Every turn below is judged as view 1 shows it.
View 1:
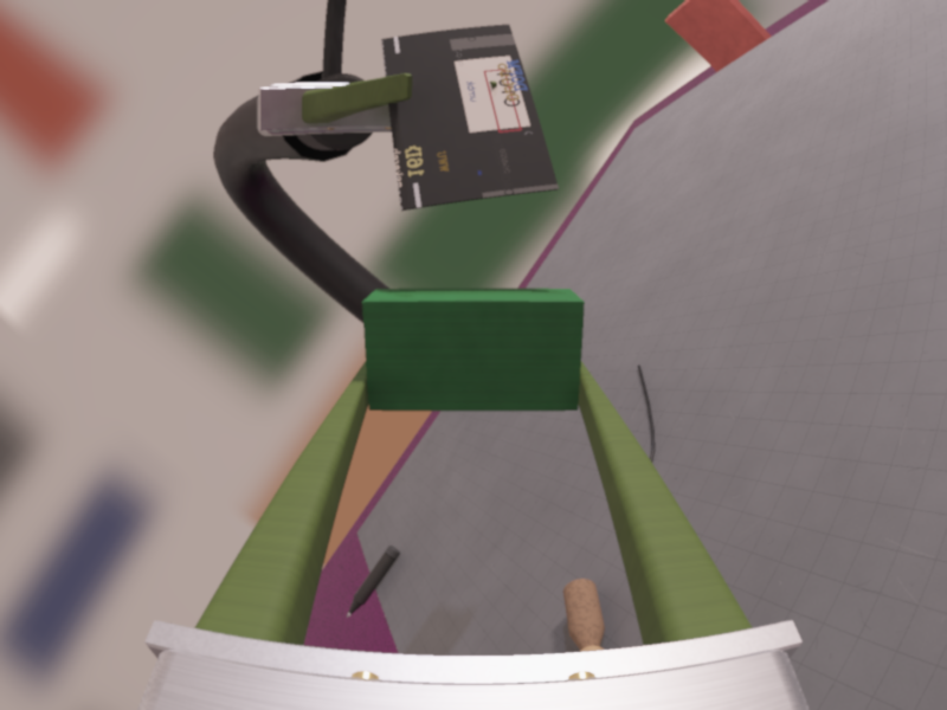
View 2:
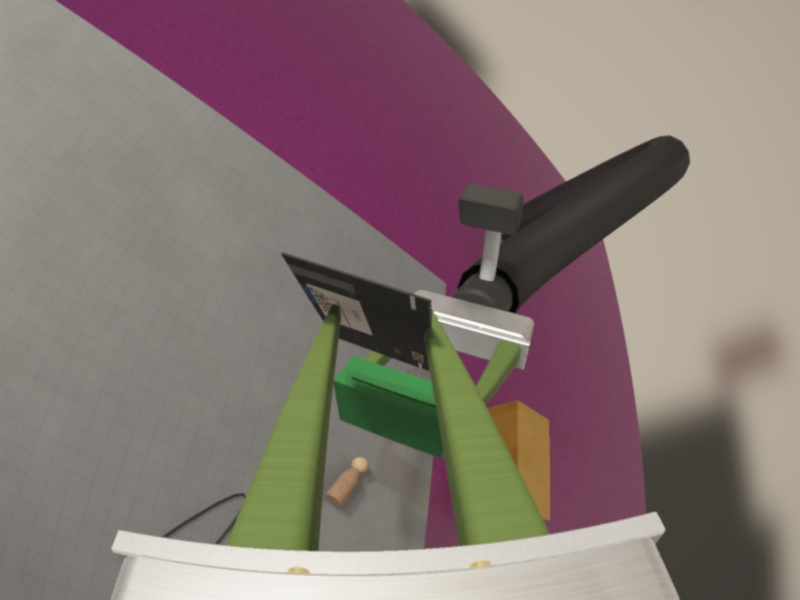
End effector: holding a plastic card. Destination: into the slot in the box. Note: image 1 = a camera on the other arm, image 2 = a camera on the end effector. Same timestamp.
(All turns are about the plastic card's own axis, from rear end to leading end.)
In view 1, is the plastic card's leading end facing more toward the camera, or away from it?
Toward
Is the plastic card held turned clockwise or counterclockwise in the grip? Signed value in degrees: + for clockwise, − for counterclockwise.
-23.7
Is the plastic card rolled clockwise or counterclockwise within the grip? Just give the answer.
Counterclockwise
